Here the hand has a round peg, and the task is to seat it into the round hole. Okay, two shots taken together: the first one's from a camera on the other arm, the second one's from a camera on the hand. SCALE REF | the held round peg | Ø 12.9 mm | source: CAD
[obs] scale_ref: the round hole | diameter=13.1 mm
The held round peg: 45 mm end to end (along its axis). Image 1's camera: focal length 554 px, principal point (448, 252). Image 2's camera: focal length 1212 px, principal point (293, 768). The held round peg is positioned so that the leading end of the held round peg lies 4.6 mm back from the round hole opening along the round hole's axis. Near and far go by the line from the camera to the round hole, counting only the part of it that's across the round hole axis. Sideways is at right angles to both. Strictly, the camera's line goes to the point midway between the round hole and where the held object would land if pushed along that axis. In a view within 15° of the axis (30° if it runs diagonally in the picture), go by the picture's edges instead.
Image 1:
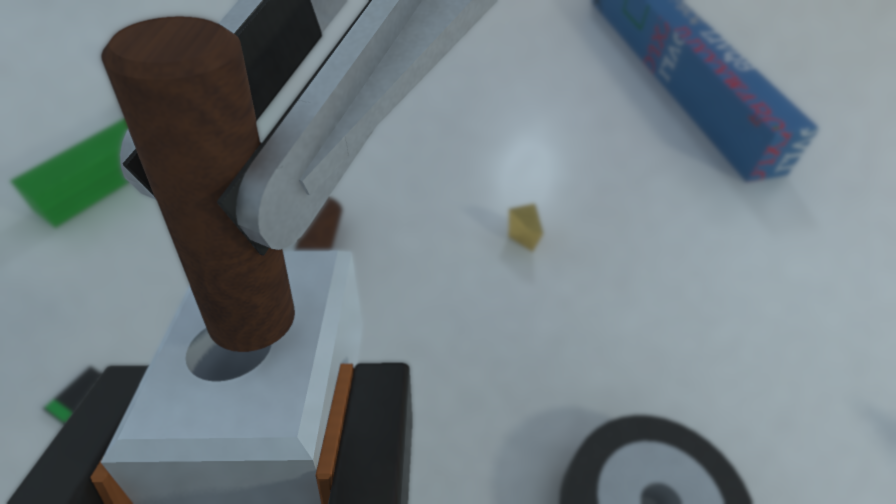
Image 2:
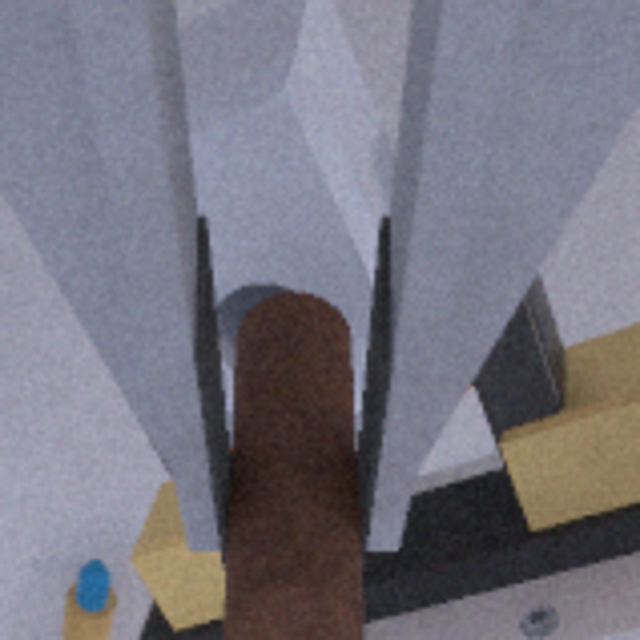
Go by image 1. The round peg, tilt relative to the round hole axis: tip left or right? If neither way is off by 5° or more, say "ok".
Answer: ok
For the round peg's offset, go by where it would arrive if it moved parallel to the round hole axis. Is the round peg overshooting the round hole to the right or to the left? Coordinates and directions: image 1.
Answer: right
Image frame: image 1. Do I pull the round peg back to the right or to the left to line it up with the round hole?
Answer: left
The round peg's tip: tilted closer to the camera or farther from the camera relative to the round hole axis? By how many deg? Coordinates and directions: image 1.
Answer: farther, 5°
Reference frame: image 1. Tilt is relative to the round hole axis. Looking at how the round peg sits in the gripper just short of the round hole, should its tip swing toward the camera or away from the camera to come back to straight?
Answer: Its tip should swing 5° toward the camera.
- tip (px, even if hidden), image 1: (253, 321)
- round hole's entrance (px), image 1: (229, 347)
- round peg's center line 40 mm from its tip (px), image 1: (182, 80)
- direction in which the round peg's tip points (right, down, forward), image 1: [-0.06, 0.71, 0.70]
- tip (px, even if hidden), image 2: (293, 337)
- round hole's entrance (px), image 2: (267, 335)
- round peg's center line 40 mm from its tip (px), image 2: (293, 607)
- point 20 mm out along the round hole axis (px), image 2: (247, 446)
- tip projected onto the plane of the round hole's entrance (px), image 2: (297, 313)
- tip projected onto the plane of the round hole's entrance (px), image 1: (259, 341)
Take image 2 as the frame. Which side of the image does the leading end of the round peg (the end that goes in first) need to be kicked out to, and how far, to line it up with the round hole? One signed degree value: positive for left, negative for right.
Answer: -5°
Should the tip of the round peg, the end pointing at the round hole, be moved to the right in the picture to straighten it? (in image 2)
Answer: Yes
